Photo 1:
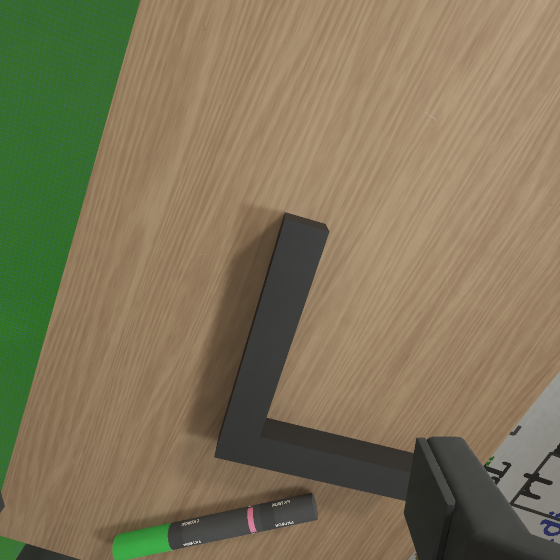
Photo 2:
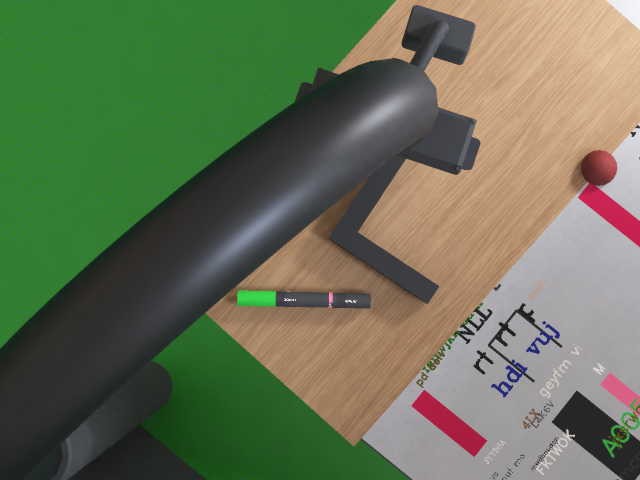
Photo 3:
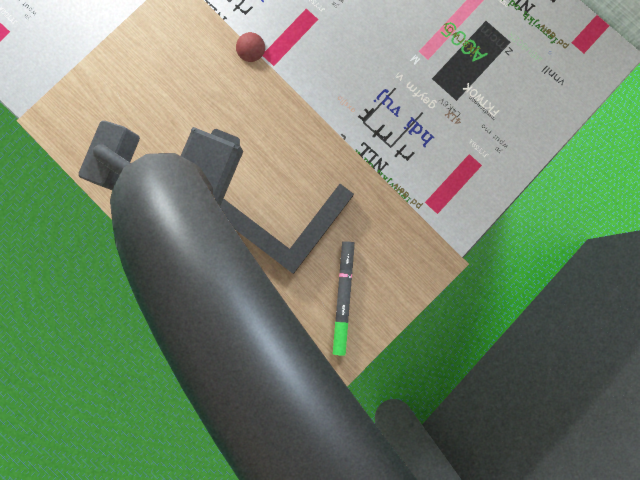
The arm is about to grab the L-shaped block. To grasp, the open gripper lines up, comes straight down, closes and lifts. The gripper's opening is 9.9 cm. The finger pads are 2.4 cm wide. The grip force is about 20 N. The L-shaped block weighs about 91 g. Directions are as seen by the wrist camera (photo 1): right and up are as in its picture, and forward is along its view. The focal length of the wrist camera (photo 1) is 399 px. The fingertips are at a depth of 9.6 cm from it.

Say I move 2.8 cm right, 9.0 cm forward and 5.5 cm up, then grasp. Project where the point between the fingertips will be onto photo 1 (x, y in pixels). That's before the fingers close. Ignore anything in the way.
(301, 260)

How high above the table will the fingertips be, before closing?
2.7 cm

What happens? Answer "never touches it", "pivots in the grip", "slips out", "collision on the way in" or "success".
never touches it
